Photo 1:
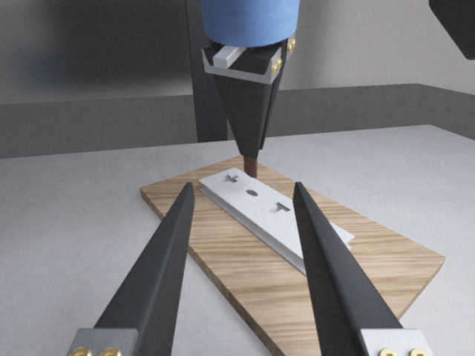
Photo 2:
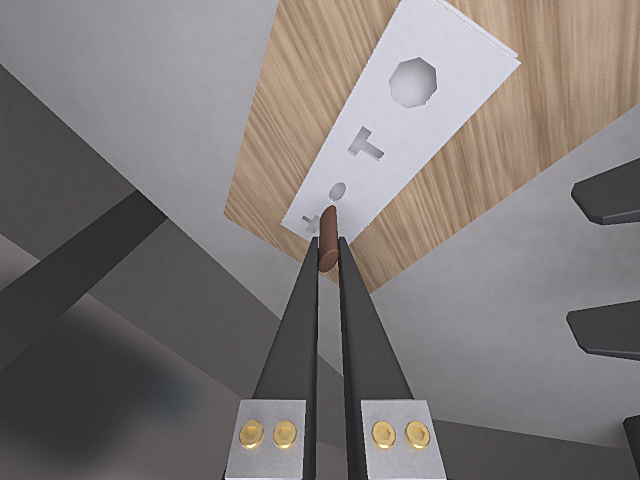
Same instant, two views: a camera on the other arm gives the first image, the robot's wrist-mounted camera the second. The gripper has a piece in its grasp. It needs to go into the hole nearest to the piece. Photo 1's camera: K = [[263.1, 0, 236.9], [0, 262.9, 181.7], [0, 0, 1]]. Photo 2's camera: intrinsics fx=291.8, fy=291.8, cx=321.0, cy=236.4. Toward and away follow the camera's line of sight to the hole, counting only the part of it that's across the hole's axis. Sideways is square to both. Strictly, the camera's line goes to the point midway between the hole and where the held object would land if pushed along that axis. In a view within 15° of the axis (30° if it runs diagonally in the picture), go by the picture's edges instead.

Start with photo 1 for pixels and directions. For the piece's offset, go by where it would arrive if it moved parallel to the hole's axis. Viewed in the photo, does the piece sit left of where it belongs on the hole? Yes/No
Yes
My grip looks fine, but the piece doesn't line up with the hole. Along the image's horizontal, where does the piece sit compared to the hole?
To the left of it.
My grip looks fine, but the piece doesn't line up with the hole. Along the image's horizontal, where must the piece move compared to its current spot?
To the right of it.
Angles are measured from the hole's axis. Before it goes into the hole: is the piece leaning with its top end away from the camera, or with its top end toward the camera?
toward
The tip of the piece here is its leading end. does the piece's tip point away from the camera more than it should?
yes
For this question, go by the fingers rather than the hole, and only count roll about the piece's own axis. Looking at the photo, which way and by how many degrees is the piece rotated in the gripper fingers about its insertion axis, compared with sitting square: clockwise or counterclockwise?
clockwise, 24°
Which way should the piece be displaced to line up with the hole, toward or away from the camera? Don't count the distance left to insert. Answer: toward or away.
away
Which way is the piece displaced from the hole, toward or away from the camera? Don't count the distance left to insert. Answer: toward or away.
toward
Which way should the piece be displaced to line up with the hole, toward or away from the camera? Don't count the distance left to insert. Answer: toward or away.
away
